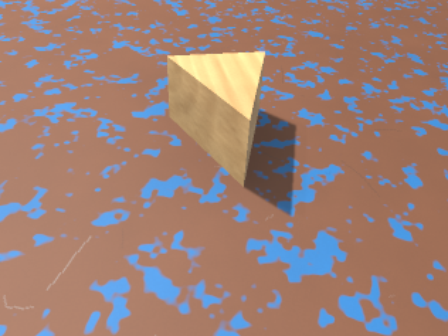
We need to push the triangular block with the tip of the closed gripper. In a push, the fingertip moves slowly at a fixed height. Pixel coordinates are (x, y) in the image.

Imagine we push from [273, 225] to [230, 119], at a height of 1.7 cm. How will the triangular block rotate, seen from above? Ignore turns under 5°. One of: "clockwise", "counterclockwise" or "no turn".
no turn

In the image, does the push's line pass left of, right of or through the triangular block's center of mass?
Through it

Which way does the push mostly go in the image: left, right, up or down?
up
